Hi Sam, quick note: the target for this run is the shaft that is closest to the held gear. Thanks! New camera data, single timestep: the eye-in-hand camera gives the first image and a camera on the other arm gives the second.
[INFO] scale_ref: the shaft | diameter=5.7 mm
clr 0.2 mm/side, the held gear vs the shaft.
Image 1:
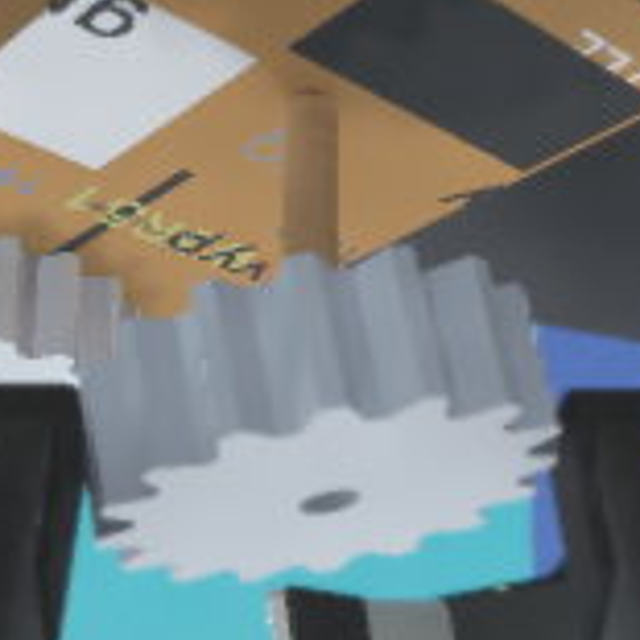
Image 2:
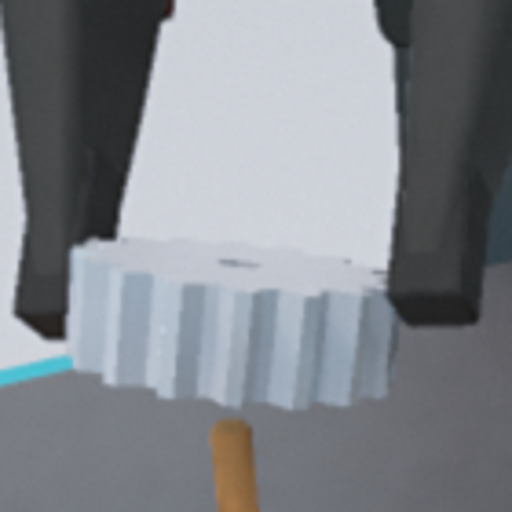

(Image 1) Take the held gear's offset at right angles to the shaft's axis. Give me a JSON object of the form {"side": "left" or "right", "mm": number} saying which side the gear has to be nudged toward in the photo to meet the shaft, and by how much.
{"side": "right", "mm": 0.8}
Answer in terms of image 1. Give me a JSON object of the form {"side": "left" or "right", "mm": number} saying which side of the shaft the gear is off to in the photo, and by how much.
{"side": "left", "mm": 0.8}
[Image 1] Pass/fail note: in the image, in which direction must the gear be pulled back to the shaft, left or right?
Right
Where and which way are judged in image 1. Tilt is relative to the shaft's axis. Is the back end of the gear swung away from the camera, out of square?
No
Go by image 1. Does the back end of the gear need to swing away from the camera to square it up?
Yes
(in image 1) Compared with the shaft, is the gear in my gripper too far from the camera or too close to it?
It's too close to the camera.
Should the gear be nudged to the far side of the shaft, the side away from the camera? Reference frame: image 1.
Yes
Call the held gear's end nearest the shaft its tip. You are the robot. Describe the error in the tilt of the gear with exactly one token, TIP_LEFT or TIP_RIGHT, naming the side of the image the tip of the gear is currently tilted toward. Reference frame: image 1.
TIP_LEFT
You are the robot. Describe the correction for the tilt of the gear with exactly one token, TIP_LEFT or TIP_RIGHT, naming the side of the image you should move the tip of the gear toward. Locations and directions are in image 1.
TIP_RIGHT
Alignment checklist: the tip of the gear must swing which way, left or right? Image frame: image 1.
right
